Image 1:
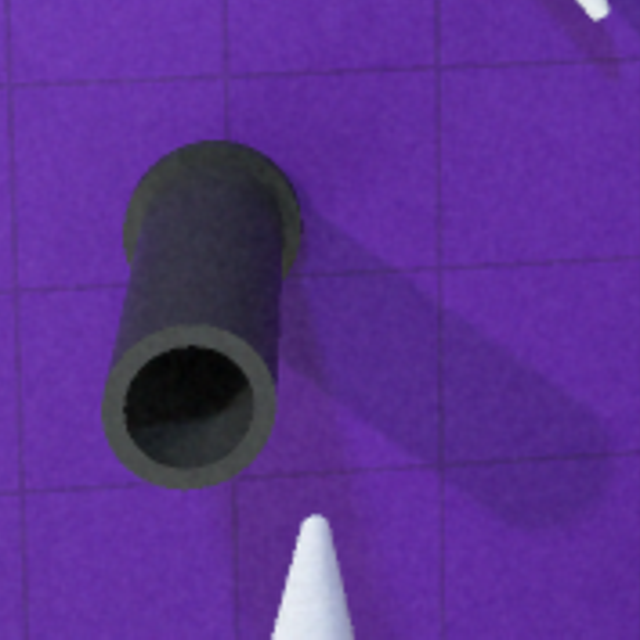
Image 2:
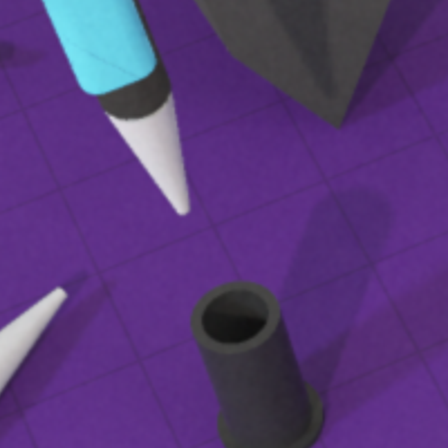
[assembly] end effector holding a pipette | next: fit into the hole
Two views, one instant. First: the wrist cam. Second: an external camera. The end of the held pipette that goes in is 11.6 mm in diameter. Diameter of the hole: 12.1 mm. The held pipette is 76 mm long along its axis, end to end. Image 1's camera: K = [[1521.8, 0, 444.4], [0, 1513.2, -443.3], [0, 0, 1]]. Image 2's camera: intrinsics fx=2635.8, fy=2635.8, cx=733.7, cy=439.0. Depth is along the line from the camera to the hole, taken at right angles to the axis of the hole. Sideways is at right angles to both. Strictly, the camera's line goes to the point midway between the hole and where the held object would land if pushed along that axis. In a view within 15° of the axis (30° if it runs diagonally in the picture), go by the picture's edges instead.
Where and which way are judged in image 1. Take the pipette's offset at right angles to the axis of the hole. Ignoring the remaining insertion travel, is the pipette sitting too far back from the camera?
No.
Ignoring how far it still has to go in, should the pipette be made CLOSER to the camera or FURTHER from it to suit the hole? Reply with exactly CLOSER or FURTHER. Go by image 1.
FURTHER
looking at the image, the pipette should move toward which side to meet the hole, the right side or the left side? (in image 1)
the left side
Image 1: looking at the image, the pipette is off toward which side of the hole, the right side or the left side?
the right side
